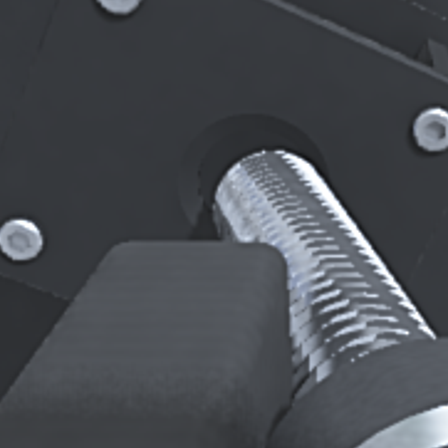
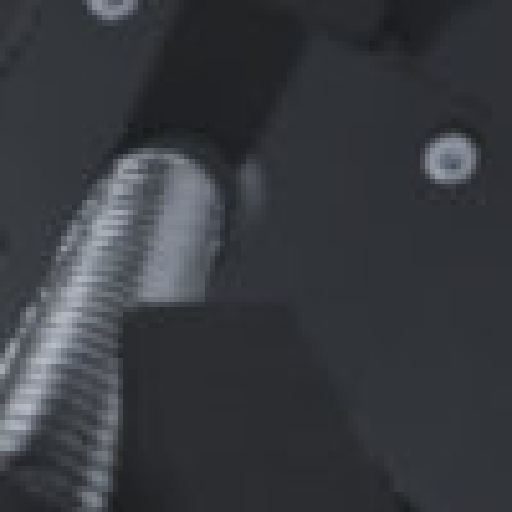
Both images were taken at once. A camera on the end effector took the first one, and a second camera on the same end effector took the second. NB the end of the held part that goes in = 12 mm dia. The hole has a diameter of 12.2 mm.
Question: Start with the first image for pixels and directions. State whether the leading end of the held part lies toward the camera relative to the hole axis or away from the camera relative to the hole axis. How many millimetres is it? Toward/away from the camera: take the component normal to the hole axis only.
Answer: 0.1 mm away
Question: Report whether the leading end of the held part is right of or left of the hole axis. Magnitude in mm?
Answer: 2.1 mm right
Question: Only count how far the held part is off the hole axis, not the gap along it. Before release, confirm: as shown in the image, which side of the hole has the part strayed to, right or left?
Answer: Right
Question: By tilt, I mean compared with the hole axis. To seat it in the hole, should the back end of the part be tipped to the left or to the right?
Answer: left
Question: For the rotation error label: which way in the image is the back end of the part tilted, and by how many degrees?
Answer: Right, 12.3°
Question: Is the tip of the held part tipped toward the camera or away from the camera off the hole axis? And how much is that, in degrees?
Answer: 7.5° away
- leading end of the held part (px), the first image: (270, 203)
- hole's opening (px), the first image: (254, 186)
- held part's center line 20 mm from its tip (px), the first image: (304, 272)
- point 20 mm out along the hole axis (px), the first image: (229, 265)
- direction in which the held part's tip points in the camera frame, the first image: [-0.30, -0.23, 0.92]
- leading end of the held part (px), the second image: (158, 206)
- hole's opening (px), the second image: (176, 199)
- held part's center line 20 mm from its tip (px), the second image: (114, 315)
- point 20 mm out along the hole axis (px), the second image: (197, 295)
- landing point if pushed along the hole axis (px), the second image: (156, 192)
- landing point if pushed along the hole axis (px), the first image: (273, 191)
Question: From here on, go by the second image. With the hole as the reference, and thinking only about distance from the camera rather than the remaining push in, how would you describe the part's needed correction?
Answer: Further from the camera
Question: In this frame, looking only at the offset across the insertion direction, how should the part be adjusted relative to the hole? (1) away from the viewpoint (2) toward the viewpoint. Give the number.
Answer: 1
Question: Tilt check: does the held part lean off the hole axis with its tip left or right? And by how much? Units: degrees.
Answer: 14.3° right
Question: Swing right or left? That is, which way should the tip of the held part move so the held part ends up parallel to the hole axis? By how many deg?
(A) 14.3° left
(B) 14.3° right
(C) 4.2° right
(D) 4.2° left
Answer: A
